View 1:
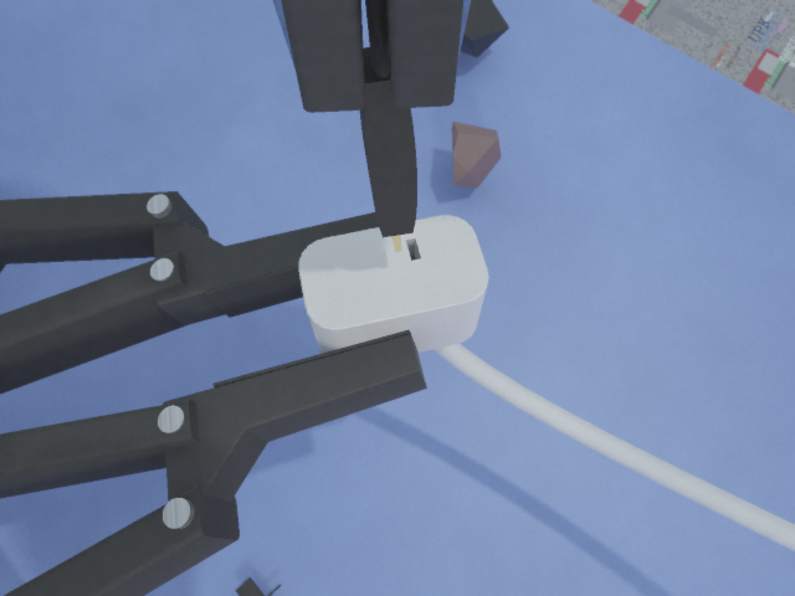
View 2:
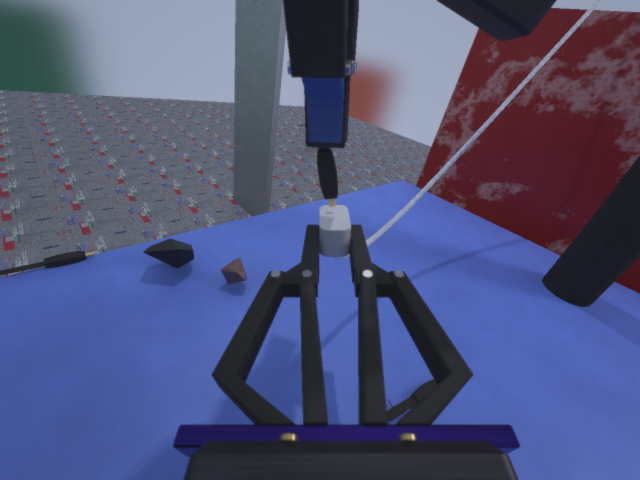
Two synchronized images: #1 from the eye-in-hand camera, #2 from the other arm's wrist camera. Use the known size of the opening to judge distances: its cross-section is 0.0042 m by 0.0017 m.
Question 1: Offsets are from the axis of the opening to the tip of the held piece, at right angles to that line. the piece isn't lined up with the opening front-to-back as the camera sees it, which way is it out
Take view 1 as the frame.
forward, toward the camera
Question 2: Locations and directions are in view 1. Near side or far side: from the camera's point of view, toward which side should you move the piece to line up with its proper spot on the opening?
Far side
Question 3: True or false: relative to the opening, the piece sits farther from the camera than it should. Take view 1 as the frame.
False
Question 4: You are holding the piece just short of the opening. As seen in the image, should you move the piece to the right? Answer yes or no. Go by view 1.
Yes
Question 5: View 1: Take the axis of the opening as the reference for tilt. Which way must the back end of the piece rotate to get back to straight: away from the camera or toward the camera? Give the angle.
Toward the camera, 9°
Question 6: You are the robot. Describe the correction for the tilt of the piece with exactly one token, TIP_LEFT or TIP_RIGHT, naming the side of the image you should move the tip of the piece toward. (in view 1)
TIP_LEFT
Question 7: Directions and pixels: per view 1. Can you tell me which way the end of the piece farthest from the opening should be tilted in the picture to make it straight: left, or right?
Right
